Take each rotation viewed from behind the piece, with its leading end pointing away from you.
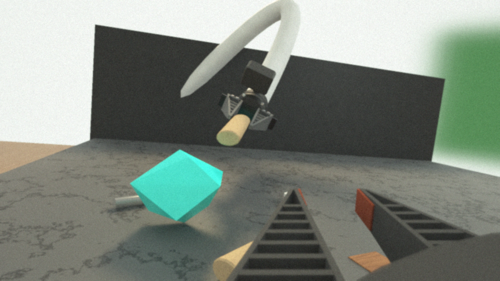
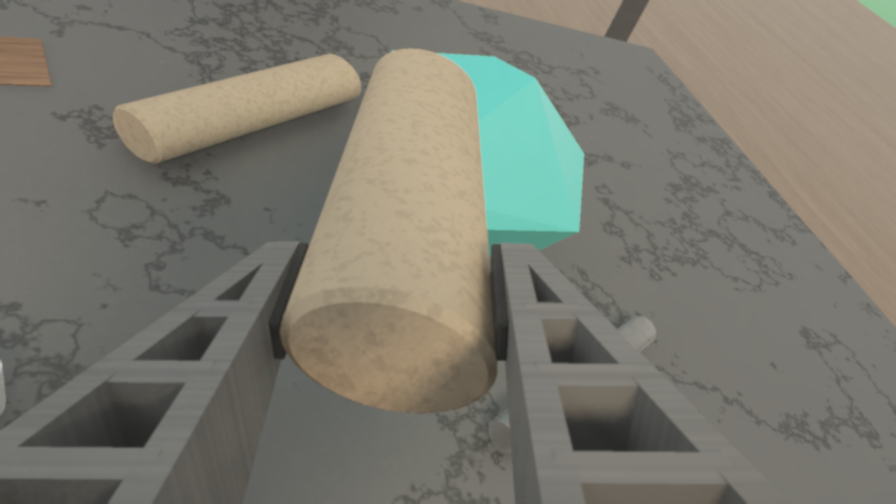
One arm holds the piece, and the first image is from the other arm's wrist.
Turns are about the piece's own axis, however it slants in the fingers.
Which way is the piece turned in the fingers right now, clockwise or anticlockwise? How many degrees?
20.2° clockwise
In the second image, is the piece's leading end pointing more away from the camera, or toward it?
away
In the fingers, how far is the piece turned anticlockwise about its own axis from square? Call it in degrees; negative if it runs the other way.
-20.2
